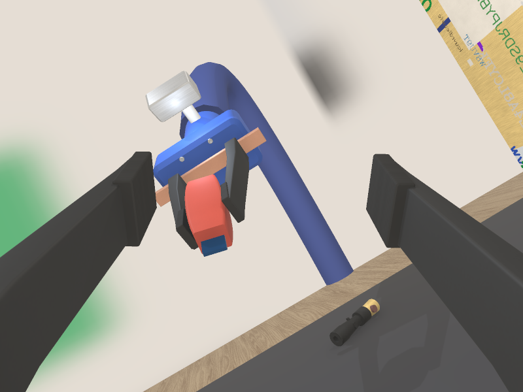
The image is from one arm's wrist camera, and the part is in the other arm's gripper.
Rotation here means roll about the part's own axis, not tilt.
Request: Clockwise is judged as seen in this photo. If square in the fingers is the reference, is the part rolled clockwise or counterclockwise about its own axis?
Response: Clockwise
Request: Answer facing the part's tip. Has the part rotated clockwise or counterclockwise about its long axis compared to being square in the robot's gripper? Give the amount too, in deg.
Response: Clockwise, 16°
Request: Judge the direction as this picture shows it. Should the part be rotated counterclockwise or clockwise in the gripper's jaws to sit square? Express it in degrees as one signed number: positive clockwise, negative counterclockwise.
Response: -16
